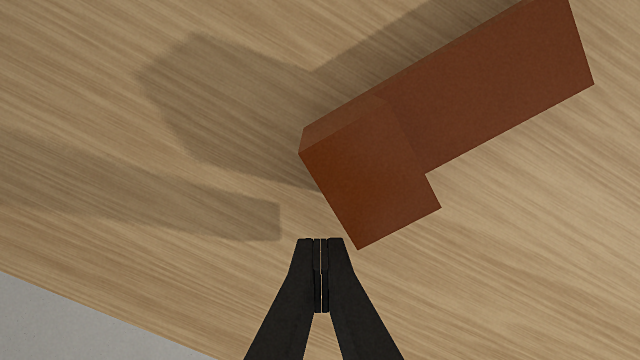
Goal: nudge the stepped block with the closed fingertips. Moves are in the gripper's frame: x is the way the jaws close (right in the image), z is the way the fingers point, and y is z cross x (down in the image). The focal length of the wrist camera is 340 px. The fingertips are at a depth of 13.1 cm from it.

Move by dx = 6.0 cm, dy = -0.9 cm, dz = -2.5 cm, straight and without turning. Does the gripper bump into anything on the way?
No.
